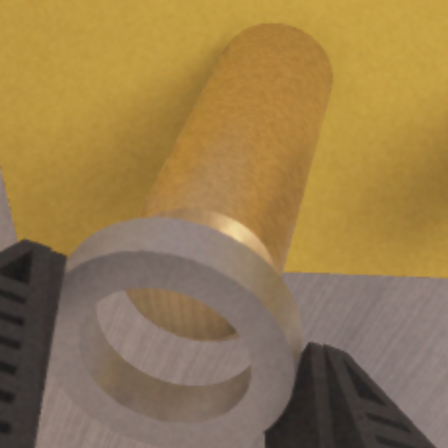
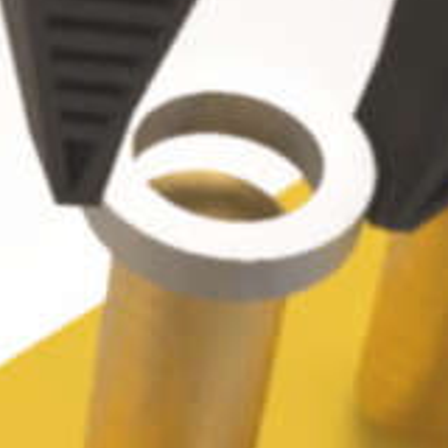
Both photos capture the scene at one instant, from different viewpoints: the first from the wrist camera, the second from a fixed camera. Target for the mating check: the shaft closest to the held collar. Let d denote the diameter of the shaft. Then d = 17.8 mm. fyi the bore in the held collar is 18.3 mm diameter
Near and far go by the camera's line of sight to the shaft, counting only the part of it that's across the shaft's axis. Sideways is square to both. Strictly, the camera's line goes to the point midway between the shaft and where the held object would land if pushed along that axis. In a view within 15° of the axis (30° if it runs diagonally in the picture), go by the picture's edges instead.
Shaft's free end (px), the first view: [194, 286]
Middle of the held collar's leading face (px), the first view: [177, 322]
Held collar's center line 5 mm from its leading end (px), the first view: [166, 352]
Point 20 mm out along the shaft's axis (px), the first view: [149, 410]
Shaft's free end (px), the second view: [208, 218]
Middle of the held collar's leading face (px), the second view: [219, 201]
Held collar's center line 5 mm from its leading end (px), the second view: [226, 162]
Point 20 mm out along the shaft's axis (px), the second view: [235, 55]
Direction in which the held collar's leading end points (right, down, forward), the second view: [-0.04, 0.71, 0.70]
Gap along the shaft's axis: 4.1 mm
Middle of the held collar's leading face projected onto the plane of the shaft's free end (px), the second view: [213, 233]
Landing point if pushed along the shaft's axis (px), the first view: [186, 299]
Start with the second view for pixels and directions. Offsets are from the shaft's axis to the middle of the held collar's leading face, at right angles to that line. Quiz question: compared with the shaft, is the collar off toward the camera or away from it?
Toward it
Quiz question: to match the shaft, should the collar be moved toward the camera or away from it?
Away from it
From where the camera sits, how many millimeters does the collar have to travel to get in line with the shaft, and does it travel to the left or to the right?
0.8 mm, to the left
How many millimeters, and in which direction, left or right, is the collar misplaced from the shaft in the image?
0.8 mm, right
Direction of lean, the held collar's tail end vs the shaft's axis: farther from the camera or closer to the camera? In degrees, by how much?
2 deg closer
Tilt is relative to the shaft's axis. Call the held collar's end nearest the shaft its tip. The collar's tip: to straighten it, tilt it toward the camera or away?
Toward, by 2°.
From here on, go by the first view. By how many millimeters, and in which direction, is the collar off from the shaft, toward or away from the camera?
2.1 mm away from the camera
